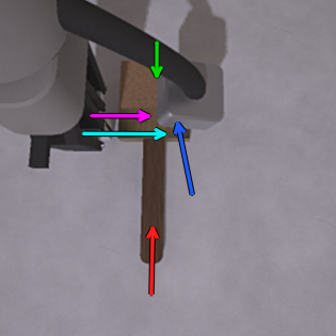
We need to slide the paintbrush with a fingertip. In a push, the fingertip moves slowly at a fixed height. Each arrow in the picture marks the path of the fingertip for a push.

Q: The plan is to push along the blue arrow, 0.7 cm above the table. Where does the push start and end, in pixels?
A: From (192, 193) to (177, 123)

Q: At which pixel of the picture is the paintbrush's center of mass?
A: (154, 133)

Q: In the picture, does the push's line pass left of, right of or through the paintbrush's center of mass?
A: Right of it

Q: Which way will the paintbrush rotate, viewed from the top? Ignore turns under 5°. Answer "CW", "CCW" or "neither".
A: CCW
